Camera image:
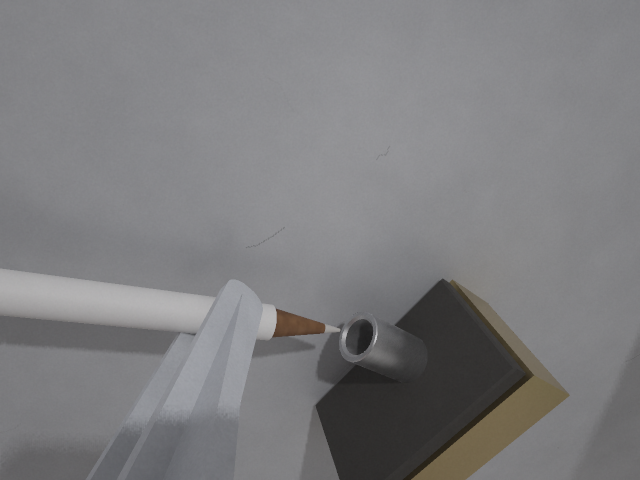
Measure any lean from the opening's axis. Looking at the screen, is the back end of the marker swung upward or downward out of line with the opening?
downward
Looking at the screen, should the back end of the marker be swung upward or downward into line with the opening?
upward
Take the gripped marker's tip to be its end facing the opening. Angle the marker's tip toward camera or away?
away
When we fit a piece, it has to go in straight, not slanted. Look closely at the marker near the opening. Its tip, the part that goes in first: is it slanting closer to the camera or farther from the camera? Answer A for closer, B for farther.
A
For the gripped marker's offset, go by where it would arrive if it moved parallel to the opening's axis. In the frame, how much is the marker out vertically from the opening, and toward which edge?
0.8 mm, toward the bottom edge
